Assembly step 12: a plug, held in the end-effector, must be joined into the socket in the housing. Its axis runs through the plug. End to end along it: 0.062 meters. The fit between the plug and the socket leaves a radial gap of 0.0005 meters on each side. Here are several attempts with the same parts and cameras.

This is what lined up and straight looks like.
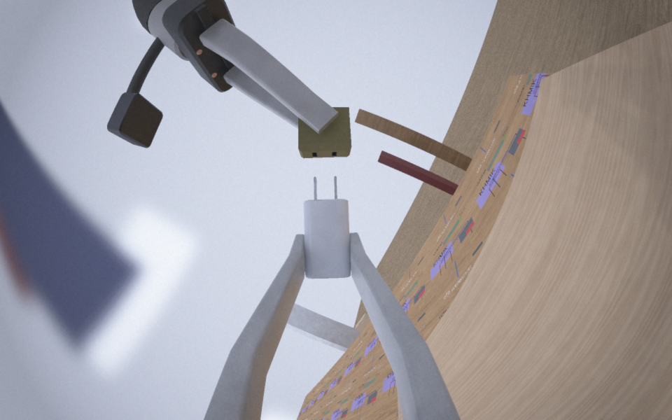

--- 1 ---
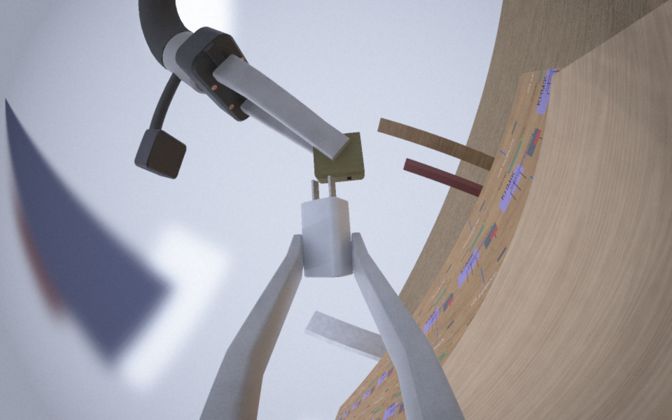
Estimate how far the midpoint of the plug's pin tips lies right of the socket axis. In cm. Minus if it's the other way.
-1.13

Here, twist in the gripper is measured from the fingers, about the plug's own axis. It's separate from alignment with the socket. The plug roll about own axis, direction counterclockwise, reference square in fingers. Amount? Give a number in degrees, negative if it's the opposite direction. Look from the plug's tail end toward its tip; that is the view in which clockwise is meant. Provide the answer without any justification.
31
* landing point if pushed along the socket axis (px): (322, 175)
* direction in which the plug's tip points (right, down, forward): [-0.06, -0.98, 0.17]
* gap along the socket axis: 0.18 cm

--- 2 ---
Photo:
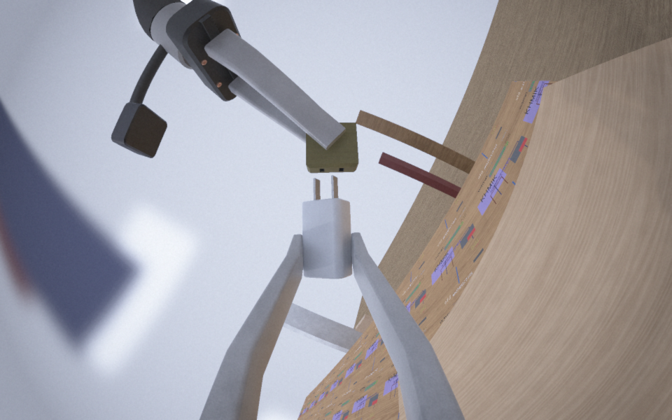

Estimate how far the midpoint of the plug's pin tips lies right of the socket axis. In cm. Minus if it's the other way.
-0.43

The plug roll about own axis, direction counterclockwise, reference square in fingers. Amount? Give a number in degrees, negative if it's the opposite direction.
27
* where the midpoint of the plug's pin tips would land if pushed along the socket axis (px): (325, 168)
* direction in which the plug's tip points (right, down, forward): [-0.03, -0.99, 0.12]
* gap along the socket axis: 0.61 cm

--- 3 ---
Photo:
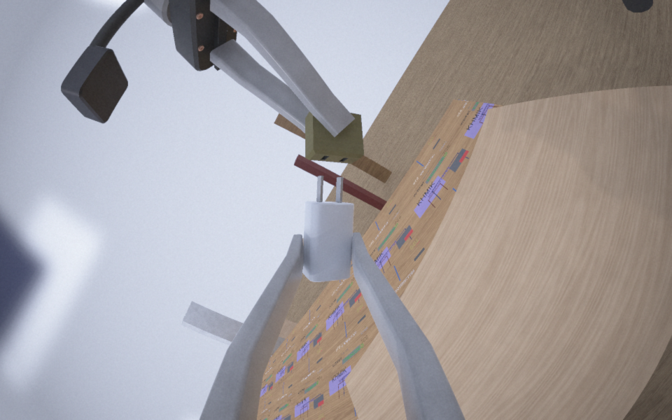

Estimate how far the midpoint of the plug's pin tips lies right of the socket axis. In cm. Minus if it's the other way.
-0.27

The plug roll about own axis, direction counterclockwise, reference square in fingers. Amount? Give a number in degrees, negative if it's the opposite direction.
-22
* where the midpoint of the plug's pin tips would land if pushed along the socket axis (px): (329, 157)
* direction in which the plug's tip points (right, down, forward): [0.04, -1.00, -0.08]
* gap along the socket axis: 1.21 cm

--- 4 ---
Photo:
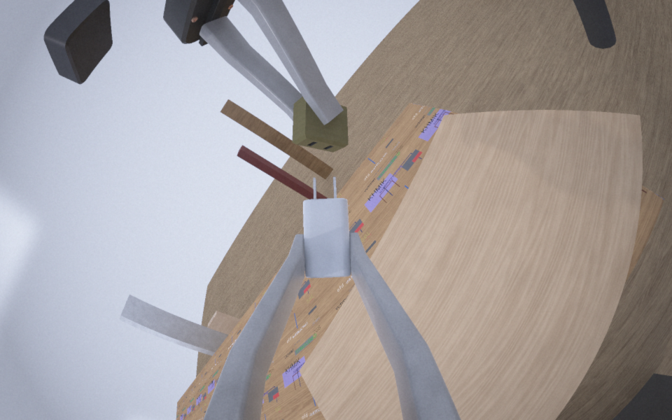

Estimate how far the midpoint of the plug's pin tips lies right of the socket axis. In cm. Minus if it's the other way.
0.25

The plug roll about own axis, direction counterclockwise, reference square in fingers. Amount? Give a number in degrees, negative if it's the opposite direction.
0
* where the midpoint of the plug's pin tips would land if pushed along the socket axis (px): (324, 147)
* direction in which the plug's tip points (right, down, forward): [-0.04, -0.99, 0.16]
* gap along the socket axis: 2.12 cm

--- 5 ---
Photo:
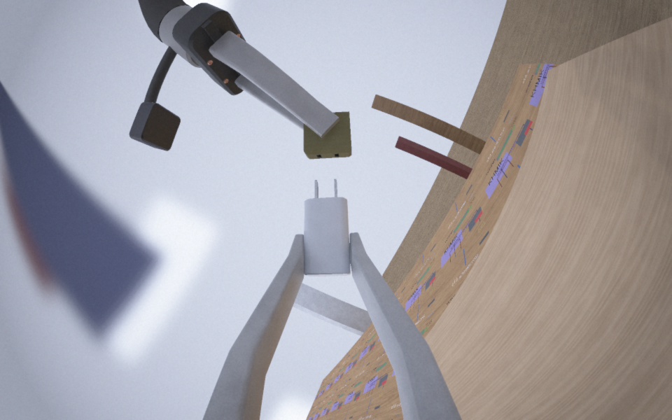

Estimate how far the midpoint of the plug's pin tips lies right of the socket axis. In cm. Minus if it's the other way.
-0.20

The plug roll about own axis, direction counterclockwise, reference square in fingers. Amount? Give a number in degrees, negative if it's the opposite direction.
5
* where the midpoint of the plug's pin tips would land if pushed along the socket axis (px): (325, 152)
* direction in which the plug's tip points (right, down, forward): [-0.02, -0.95, 0.30]
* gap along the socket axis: 2.02 cm

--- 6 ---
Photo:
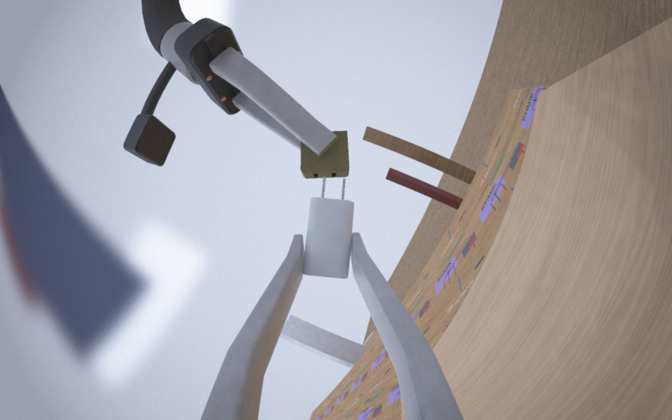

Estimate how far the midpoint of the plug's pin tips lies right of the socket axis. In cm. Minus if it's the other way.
0.63

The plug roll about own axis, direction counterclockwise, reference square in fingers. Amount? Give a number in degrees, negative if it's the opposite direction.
0
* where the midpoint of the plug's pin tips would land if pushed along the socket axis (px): (334, 168)
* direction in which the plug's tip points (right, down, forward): [0.09, -0.98, 0.18]
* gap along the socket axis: 0.74 cm

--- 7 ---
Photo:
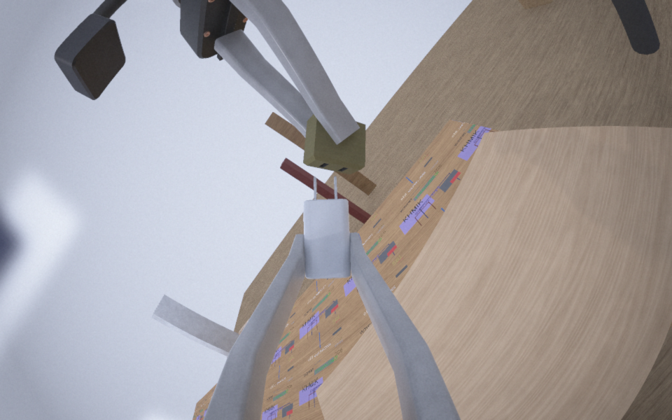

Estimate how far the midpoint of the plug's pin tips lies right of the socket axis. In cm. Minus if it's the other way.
-0.47

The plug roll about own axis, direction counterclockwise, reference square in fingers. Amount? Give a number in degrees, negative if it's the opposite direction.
0
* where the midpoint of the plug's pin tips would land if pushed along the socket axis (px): (325, 172)
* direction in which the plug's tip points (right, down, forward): [-0.03, -0.99, 0.11]
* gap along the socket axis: 0.32 cm
